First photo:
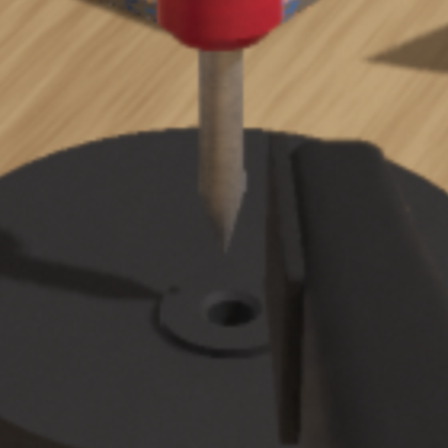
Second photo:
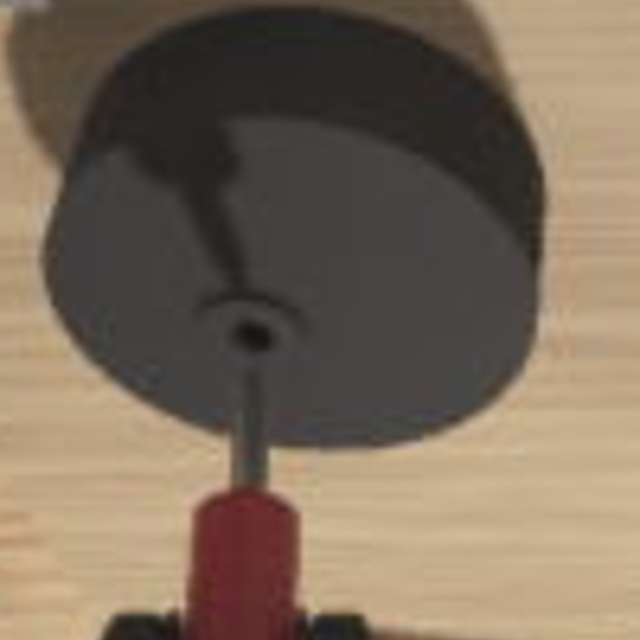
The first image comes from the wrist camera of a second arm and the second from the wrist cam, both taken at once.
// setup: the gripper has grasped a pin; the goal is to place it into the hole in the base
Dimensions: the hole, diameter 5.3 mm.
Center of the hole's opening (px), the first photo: (230, 307)
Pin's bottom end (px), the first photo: (223, 250)
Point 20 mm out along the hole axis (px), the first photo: (229, 151)
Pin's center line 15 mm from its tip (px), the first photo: (221, 122)
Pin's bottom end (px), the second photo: (254, 363)
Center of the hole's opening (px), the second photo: (251, 337)
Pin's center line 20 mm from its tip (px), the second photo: (248, 480)
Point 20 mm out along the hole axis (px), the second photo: (226, 457)
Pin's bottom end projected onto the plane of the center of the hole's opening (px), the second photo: (261, 329)
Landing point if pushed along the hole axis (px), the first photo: (223, 295)

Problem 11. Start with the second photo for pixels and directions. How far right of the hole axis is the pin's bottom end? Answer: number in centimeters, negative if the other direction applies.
0.1

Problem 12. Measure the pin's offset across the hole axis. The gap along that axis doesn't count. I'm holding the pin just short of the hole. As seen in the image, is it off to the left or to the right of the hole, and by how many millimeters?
To the right, 1 mm

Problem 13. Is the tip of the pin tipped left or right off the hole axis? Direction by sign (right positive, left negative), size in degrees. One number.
-6.0

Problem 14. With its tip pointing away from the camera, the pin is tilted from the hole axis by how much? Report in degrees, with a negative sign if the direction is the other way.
6.5

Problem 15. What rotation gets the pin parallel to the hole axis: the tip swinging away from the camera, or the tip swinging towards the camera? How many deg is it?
6.5° towards

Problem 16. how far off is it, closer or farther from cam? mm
closer, 2 mm

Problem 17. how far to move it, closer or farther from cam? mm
farther, 2 mm

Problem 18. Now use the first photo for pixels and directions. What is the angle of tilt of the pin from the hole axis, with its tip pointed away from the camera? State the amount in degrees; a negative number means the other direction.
-8.8

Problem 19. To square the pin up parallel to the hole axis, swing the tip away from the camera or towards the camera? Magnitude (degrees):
8.8° away
